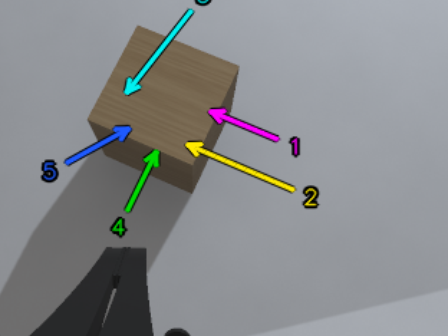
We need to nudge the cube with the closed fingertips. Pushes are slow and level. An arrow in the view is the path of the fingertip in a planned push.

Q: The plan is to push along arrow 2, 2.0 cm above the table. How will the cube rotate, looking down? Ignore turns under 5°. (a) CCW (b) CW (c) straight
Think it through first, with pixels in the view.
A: The push goes from (292, 189) to (188, 144).
In the view, it goes mostly left.
The center of mass is at (166, 114).
The push's line passes below the center of mass.
Pushing left, below the center of mass, turns it clockwise.
Answer: b
